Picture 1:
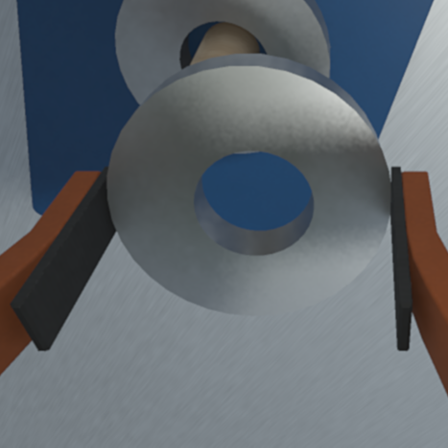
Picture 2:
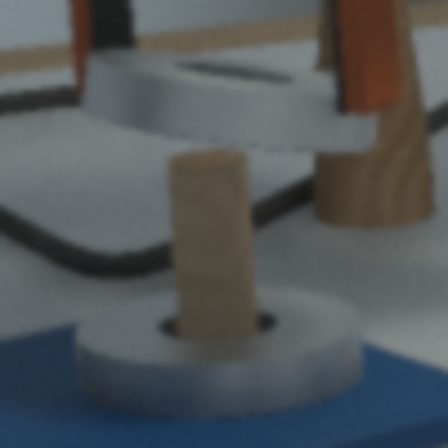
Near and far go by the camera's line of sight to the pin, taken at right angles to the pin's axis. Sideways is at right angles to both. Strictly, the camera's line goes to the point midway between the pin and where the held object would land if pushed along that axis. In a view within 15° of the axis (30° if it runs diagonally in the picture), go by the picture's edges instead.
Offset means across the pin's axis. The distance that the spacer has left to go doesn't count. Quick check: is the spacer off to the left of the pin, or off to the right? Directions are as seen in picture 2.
It's off to the right.
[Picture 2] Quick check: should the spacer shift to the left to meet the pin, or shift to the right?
It should shift to the left.
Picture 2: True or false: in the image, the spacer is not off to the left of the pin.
True
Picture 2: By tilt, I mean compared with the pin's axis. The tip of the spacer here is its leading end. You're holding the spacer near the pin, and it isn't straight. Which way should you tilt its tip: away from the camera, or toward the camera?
away
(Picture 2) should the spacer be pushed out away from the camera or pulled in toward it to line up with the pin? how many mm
pushed out away from the camera, 13 mm
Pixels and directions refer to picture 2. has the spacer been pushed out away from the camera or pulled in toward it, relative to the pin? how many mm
pulled in toward the camera, 13 mm
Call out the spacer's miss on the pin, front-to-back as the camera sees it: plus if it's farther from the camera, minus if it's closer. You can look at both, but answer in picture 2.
-13 mm
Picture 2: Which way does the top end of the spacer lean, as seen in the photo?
Right
